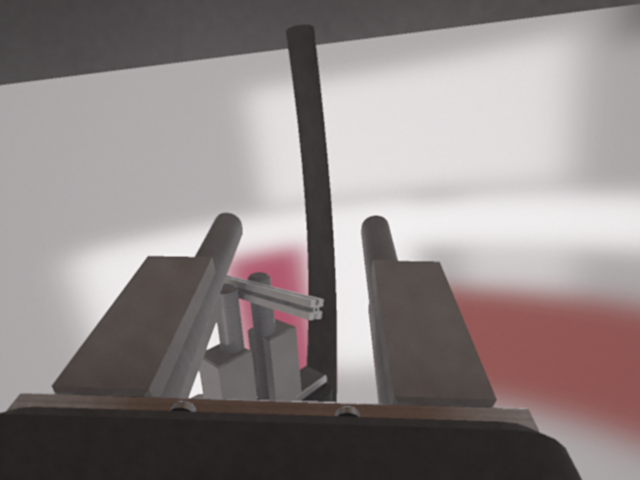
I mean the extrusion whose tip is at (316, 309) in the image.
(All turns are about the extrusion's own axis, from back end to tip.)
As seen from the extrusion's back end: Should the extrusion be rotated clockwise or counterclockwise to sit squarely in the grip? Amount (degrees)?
18 deg clockwise
